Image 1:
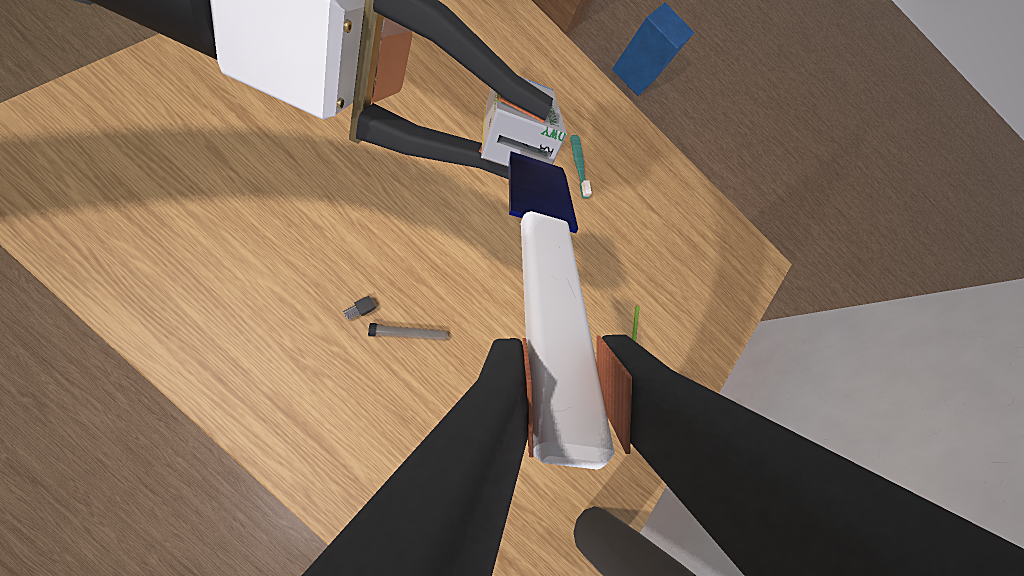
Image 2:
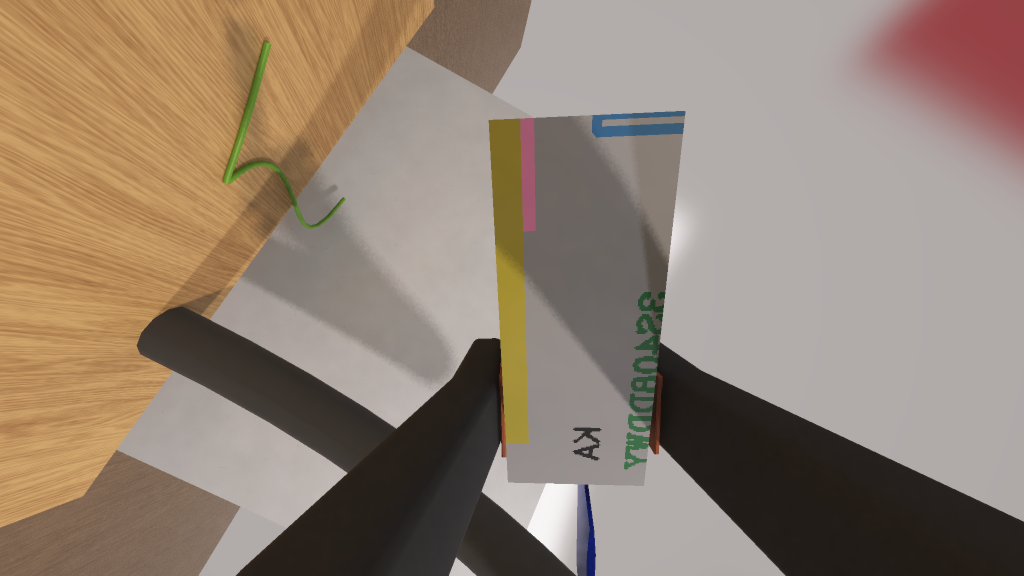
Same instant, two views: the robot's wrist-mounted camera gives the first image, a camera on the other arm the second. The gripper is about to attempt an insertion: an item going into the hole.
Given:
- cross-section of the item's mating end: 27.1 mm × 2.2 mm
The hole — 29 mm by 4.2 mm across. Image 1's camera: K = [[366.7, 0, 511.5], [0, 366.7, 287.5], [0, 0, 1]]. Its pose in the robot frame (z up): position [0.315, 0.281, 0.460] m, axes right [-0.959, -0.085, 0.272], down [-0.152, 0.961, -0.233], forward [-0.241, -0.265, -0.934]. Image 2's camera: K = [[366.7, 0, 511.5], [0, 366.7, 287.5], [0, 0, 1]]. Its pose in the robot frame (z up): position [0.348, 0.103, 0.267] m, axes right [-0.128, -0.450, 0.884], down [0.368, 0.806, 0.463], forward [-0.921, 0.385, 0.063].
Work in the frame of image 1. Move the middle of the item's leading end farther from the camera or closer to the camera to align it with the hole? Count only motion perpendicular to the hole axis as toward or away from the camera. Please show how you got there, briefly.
Image 1: tip at (536, 160), hole at (524, 147)
Image 2: tip at (586, 484), hole at (566, 421)
Let g be the gap along the axis, d the offset away from image 1's camera, and s the offset to the right in image 1
s ≈ 5.1 mm
In image 1 it looks 6.4 mm out along the axis: 0.43 g + 0.9 d - 0.03 s = 6.4
In image 2 it looks 16.1 mm out along the axis: 0.77 g - 0.26 d - 0.58 s = 16.1
Solving: g = 23.4 mm, d = -3.9 mm
=> Farther
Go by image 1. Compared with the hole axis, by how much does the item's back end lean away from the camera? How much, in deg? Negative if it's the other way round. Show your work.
Tip at (536, 160)
50 mm back along its center line: (544, 222)
If it were straight, that would be at (546, 224)
The difference has a component of 2.1 px closer to the camera
At about 2.19 px/mm, that's 2.1 / 2.19 = 1.0 mm
Its back end leans asin(1.0 / 50) = 1° that way, so its tip points farther from the camera
=> -1
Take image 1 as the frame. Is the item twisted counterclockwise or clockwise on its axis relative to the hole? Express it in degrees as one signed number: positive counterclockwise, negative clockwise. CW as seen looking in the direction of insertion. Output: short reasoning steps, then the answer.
Across its tip, its midline runs from (510, 152) to (562, 168)
Matched to the hole, that would run from (510, 151) to (562, 169)
So it's rolled about 1° counterclockwise
=> 1
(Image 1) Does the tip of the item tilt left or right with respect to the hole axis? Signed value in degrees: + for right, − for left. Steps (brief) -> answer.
Tip at (536, 160)
50 mm back along its center line: (544, 222)
If it were straight, that would be at (546, 224)
The difference has a component of 2.1 px left
At about 2.7 px/mm, that's 2.1 / 2.7 = 0.8 mm
Its back end leans asin(0.8 / 50) = 1° that way, so its tip points right
=> 1
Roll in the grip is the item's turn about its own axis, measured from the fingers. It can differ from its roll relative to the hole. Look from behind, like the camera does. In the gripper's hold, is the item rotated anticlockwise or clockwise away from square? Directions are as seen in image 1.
It's rotated clockwise by 20 degrees.
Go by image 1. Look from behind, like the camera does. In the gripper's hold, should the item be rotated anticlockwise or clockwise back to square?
It should be rotated anticlockwise by 20 degrees.
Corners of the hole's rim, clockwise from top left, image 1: (499, 134), (551, 152), (548, 159), (496, 142)
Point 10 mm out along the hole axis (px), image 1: (525, 156)
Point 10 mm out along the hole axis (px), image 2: (566, 453)
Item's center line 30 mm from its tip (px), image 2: (584, 562)
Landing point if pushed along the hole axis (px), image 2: (589, 415)
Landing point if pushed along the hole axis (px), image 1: (533, 138)
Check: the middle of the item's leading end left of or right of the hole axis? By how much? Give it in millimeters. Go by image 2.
Right, 5.5 mm
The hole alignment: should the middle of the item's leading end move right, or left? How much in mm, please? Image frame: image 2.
Left, 5.5 mm
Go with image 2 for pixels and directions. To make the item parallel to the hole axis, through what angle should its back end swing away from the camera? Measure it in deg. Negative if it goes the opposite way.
1
